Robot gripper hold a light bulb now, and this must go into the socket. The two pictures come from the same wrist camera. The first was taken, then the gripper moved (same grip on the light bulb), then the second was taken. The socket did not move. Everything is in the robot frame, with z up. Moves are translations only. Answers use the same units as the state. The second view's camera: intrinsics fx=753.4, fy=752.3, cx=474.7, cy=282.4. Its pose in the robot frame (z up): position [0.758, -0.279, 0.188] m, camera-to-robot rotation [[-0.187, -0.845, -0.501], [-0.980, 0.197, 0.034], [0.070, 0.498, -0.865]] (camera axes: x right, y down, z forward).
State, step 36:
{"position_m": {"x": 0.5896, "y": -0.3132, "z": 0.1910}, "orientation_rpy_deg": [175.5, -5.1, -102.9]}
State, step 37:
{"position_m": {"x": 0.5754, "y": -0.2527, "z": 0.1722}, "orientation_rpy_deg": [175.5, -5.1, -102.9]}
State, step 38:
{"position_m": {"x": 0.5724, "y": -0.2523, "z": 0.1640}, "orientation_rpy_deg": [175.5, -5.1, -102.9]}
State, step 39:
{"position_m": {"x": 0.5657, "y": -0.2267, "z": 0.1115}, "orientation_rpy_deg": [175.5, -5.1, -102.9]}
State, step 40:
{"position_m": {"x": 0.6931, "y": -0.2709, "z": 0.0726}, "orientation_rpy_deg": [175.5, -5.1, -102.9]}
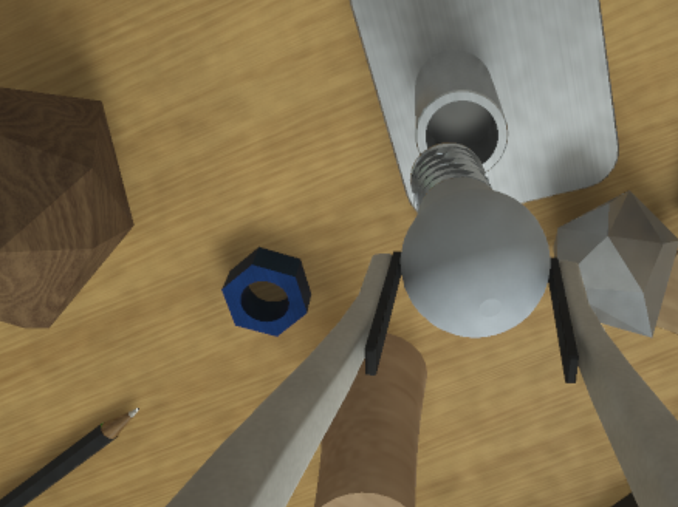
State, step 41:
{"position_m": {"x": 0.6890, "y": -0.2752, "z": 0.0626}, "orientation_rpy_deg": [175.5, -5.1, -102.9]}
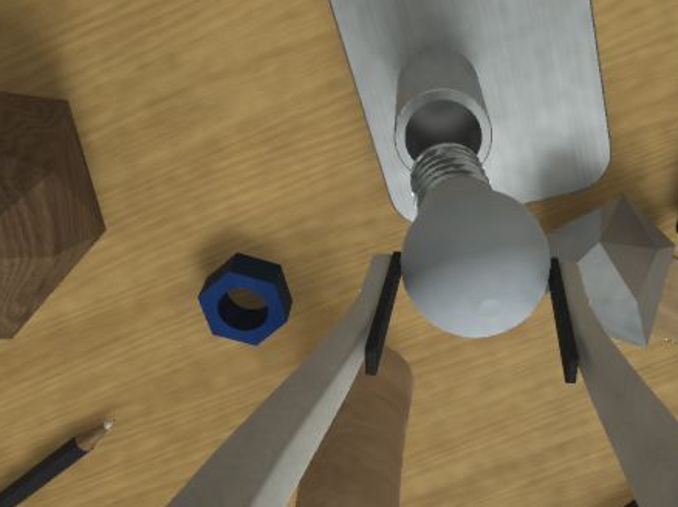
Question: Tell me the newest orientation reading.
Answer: [175.5, -5.1, -102.9]
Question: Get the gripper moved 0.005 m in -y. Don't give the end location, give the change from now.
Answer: {"x": 0.0000, "y": -0.0050, "z": 0.0000}
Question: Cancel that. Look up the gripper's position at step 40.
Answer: {"x": 0.6931, "y": -0.2709, "z": 0.0726}
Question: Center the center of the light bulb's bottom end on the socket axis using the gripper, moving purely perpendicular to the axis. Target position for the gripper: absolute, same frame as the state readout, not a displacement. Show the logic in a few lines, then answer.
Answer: Now at {"x": 0.6890, "y": -0.2752, "z": 0.0626}
Move by {"x": 0.0034, "y": -0.0006, "z": 0.0000}
x: 0.6890 + 0.0034 = 0.6924
y: -0.2752 - 0.0006 = -0.2758
z: 0.0626 + 0.0000 = 0.0626
Final answer: {"x": 0.6924, "y": -0.2758, "z": 0.0626}
